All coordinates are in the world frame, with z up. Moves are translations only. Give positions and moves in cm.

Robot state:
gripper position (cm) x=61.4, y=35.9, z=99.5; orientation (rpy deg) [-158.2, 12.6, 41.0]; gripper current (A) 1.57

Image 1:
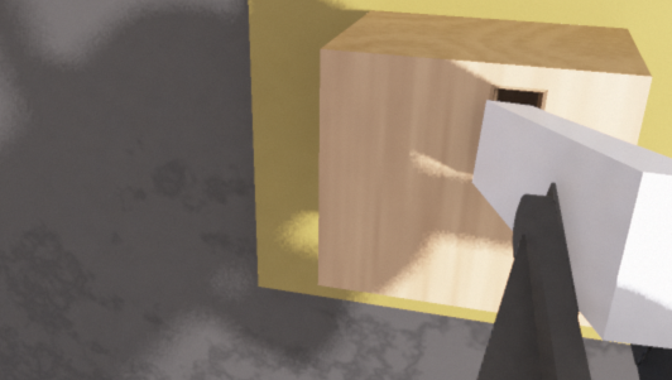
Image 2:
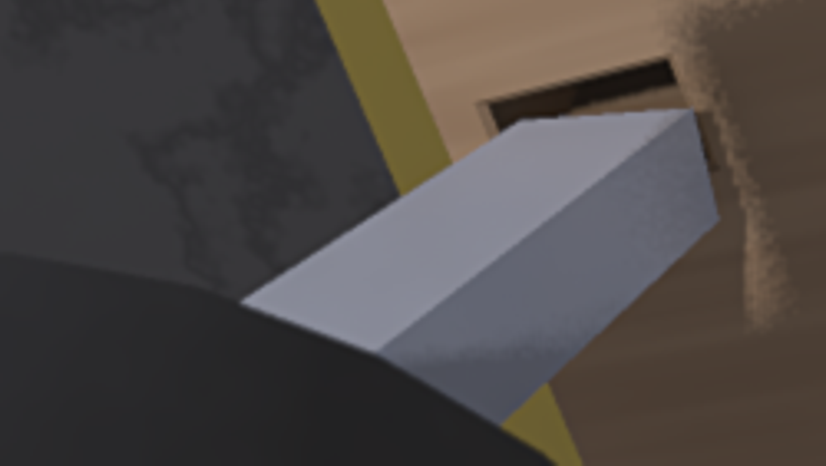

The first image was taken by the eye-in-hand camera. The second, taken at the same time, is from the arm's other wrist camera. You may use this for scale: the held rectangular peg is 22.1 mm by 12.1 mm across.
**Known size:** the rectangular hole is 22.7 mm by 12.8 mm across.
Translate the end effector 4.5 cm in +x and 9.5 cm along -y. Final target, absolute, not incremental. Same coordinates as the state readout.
x=65.9, y=26.4, z=99.5
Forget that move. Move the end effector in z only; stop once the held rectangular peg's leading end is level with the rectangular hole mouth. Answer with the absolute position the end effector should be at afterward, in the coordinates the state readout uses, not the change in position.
x=61.4, y=35.9, z=99.1
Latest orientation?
[-158.2, 12.6, 41.0]
